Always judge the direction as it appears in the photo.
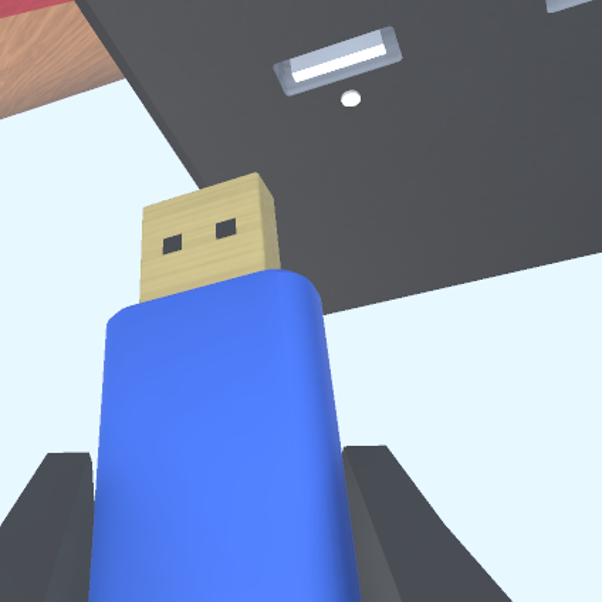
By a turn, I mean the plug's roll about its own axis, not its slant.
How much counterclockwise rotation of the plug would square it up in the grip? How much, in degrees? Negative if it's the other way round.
-23.2
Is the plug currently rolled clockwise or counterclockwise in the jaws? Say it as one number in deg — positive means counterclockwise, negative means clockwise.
23.2
